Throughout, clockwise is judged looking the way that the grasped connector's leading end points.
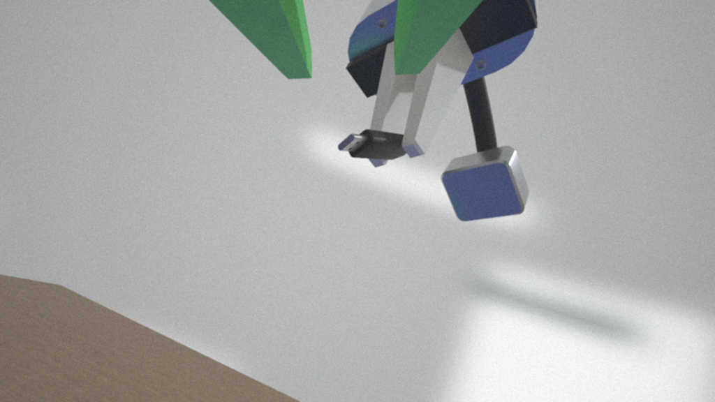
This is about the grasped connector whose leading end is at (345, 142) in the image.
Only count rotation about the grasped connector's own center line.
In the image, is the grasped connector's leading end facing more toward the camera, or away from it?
Toward
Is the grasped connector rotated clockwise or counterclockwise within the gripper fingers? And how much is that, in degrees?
Clockwise, 19 degrees
